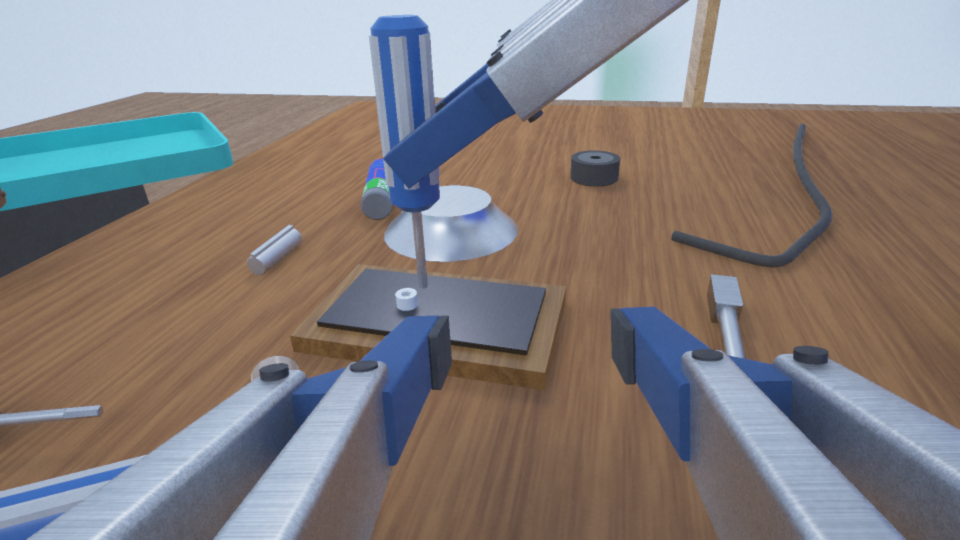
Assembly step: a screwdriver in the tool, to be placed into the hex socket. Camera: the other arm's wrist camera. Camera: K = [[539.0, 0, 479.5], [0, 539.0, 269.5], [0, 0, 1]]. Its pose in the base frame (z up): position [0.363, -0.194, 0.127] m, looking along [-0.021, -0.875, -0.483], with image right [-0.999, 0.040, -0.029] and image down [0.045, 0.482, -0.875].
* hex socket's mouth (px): x=406, y=293
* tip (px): x=423, y=286
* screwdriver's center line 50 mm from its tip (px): x=412, y=163
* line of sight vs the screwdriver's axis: 60 degrees
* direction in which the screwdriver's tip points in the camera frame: [0.03, 0.88, 0.48]
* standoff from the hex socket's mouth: 4 mm
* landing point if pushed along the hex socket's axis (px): x=424, y=295
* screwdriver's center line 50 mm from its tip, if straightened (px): x=412, y=163
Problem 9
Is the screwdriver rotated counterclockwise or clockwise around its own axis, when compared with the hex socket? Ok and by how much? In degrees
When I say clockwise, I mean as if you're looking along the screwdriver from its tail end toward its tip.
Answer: Hard to tell from this view: somewhere between 32 degrees clockwise and 17 degrees counterclockwise. A closer look or another angle would help.
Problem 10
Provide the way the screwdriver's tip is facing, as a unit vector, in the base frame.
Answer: [0.00, 0.00, -1.00]
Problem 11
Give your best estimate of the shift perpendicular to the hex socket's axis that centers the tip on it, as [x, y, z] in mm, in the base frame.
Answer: [7.3, -2.0, 0.0]
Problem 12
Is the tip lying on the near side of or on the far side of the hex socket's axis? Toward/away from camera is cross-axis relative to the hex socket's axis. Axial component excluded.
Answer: near side
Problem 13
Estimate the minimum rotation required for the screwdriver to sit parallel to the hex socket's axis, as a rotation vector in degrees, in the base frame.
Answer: [0, 0, 0]
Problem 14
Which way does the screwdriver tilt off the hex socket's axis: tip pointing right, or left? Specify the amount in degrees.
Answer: 0 degrees
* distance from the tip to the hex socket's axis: 8 mm
